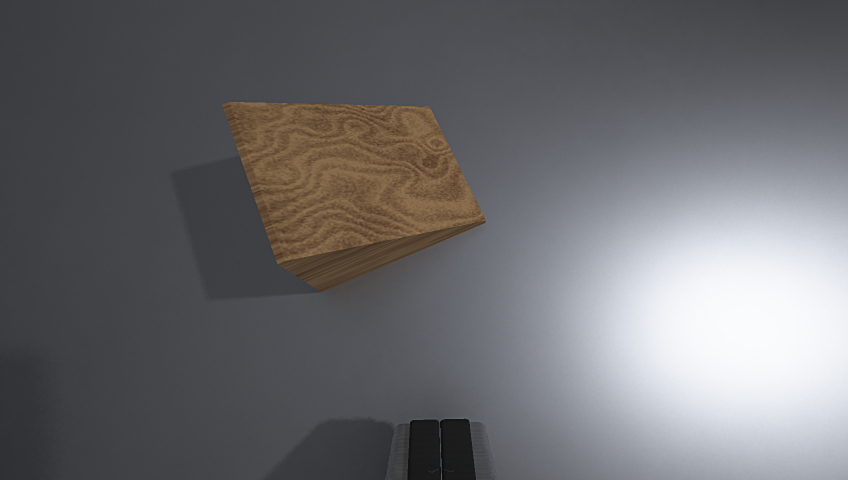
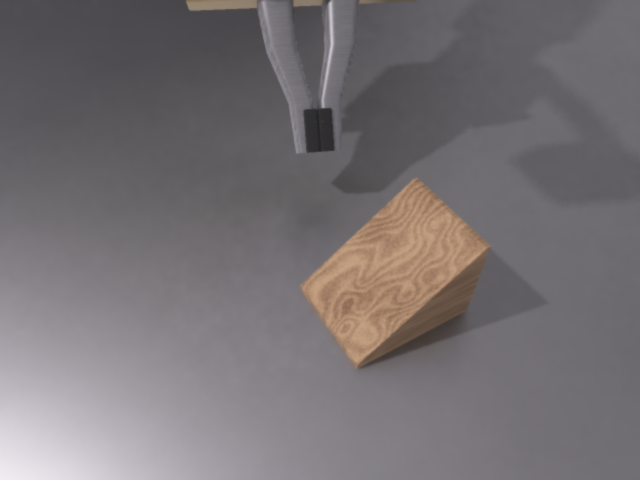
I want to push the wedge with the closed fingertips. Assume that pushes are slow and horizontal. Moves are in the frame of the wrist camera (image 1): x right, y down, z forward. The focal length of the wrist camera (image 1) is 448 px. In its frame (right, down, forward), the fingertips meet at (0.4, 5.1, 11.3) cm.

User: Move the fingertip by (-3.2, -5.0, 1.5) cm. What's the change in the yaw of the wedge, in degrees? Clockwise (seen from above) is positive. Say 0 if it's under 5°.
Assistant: 15

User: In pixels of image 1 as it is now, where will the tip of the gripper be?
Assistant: (325, 246)

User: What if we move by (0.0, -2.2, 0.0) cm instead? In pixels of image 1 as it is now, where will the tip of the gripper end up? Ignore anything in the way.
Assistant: (440, 355)

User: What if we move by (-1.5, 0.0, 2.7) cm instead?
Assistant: (390, 405)

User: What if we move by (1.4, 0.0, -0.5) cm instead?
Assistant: (500, 454)
